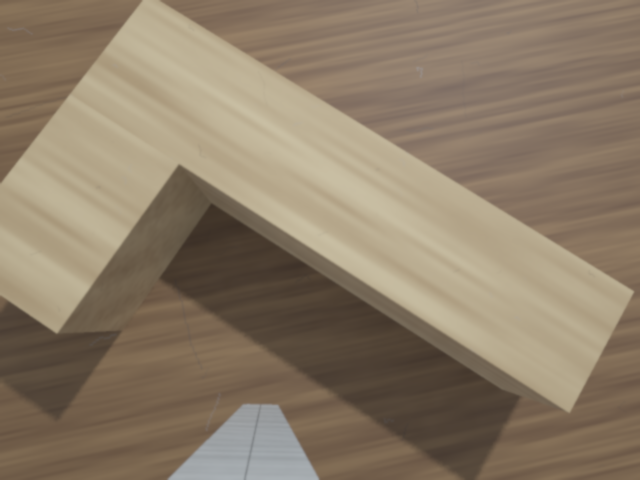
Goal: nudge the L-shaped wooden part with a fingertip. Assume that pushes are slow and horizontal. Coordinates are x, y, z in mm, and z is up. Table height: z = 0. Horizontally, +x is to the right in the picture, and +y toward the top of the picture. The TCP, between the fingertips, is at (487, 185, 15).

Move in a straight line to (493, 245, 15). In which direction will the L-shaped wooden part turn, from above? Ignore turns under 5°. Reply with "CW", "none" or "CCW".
CCW

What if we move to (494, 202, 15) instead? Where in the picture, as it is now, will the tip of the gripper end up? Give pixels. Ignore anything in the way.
(297, 331)
